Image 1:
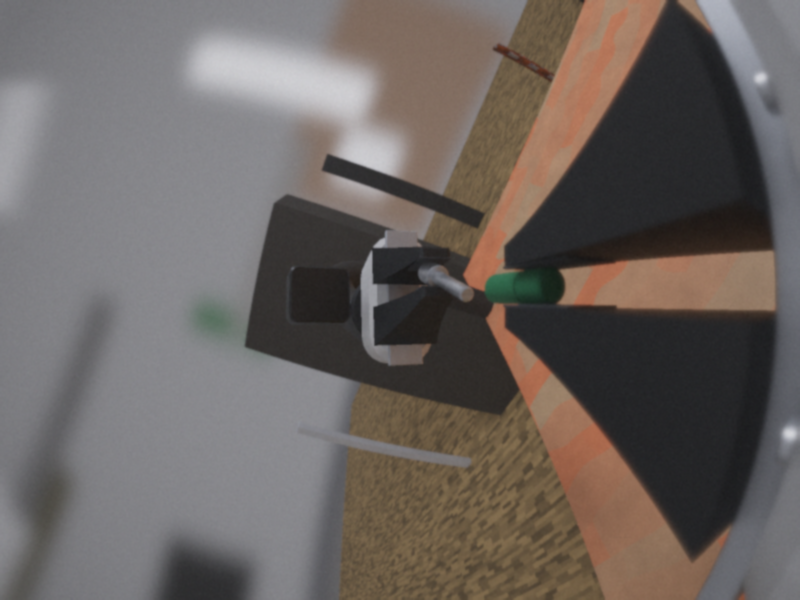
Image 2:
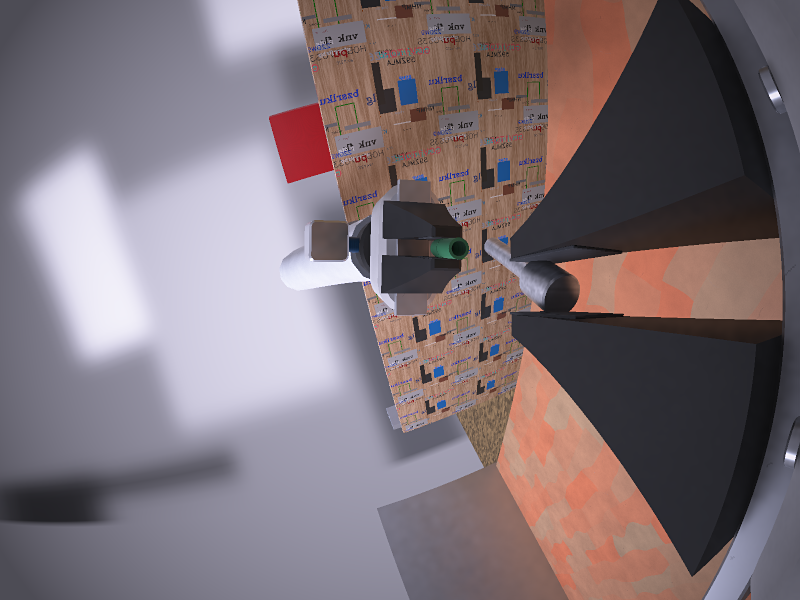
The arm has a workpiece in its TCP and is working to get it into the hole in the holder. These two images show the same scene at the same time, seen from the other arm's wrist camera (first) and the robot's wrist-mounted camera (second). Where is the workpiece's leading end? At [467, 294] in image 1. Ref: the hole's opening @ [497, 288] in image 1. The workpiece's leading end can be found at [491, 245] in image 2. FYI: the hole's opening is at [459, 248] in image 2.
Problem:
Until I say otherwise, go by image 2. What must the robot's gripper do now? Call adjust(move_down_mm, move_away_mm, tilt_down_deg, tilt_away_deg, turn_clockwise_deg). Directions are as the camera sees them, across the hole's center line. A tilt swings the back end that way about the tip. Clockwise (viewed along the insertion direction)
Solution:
adjust(1.4, -2.1, -15, 2, 0)
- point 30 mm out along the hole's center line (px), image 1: [460, 291]
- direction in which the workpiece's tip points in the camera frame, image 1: [0.25, 0.26, -0.93]
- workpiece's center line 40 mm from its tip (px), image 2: [549, 286]
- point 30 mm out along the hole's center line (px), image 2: [488, 249]
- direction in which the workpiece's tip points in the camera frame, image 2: [-0.15, -0.41, 0.90]
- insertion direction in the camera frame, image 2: [-0.19, -0.15, 0.97]
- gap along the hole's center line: 28.1 mm
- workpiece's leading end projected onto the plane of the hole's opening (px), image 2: [463, 245]
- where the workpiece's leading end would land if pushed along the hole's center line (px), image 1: [502, 293]

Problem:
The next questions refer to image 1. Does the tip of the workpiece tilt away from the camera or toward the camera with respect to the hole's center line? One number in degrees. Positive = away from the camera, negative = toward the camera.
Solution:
1

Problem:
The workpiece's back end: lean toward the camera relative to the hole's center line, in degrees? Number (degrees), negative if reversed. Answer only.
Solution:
1

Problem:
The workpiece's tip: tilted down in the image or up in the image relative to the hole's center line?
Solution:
down
